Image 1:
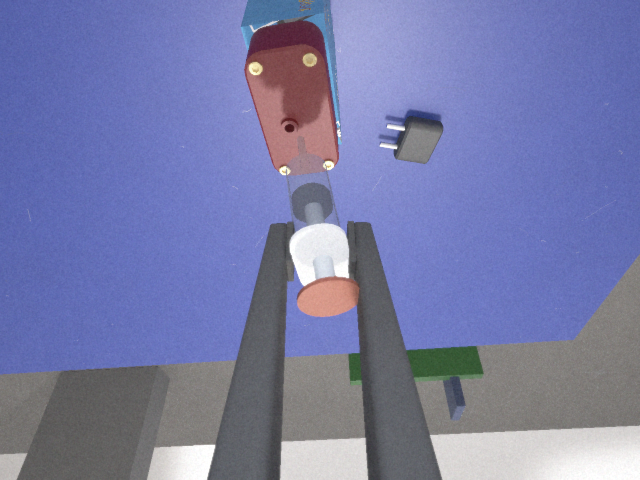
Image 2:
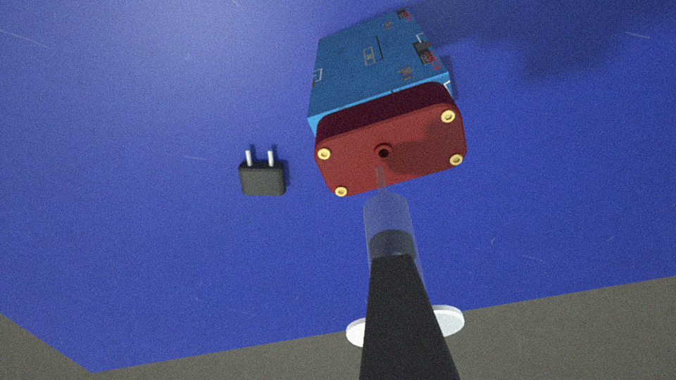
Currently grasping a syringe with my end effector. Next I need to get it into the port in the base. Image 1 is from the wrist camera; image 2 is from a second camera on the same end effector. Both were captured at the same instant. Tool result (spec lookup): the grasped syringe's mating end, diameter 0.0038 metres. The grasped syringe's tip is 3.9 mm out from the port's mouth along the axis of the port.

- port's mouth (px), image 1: (289, 128)
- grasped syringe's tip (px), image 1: (300, 138)
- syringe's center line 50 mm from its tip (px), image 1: (315, 221)
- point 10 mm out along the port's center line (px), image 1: (288, 142)
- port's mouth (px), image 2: (383, 153)
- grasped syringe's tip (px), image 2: (379, 168)
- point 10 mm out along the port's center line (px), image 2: (386, 167)
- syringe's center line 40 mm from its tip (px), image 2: (391, 248)
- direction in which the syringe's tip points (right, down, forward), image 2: [-0.03, -0.71, 0.70]
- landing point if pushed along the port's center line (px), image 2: (378, 163)
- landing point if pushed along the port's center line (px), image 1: (300, 133)

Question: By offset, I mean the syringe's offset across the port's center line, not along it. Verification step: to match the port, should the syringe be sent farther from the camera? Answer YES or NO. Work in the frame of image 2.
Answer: NO

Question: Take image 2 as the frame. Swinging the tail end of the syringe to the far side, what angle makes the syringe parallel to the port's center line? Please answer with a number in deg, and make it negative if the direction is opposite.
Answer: -7
